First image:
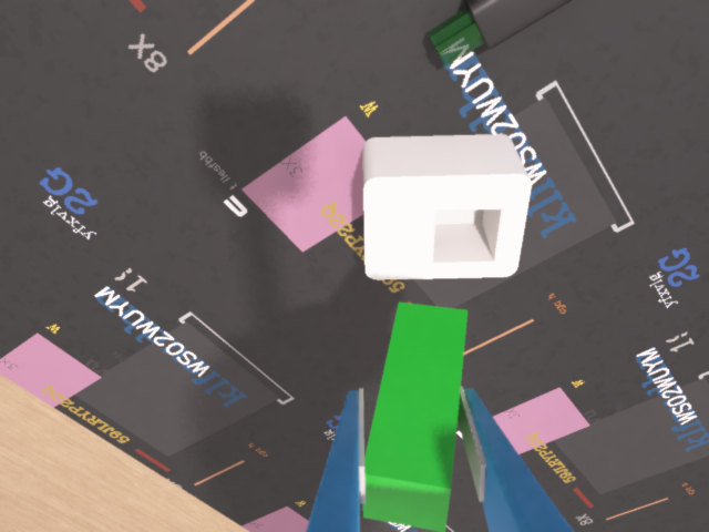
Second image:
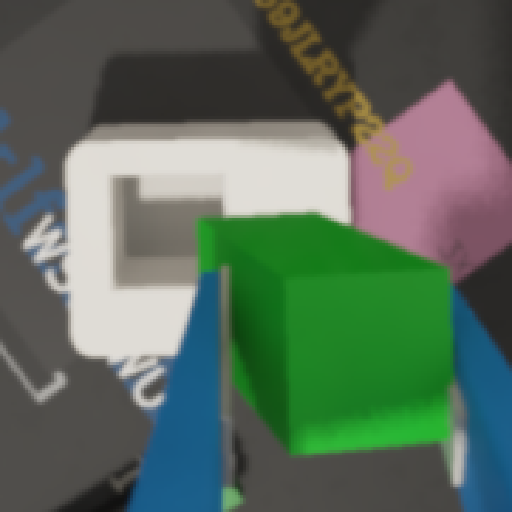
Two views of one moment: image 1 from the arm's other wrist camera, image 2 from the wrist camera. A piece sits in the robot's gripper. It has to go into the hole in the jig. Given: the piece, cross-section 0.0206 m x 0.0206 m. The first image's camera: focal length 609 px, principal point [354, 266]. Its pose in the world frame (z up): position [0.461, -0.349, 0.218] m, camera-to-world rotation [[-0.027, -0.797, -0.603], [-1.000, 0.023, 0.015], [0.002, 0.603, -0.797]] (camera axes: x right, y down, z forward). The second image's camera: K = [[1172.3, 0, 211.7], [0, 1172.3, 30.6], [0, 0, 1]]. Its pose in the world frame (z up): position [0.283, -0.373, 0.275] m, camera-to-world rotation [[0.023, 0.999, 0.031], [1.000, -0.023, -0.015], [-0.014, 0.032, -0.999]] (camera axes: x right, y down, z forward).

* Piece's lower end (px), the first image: [431, 330]
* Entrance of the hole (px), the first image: [466, 237]
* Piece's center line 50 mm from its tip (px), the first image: [409, 473]
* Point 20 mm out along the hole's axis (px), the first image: [474, 270]
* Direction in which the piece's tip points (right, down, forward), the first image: [0.20, -0.64, 0.74]
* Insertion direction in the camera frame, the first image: [0.00, -0.60, 0.80]
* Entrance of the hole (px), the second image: [168, 230]
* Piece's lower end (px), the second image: [258, 275]
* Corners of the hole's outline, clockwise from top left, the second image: [110, 175], [223, 173], [225, 285], [113, 287]
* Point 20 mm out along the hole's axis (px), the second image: [163, 251]
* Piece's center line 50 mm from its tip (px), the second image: [350, 344]
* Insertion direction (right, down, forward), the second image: [0.01, -0.03, 1.00]
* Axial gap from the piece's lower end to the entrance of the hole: 0.0473 m
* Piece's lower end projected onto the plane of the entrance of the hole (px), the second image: [253, 221]
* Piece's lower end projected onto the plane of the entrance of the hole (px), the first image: [418, 242]
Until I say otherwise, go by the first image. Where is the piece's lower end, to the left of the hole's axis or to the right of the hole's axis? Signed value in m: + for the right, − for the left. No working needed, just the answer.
-0.0176
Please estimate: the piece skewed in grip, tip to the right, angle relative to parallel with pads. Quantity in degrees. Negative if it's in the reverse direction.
12
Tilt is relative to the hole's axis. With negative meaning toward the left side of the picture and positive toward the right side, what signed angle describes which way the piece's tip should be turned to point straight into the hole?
-12°
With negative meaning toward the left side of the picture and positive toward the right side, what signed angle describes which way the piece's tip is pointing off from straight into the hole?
+12°
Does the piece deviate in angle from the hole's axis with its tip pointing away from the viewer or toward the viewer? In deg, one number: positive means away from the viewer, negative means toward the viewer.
-1
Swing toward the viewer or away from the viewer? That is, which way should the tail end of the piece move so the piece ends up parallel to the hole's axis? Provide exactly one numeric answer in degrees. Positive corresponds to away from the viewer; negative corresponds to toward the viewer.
-1
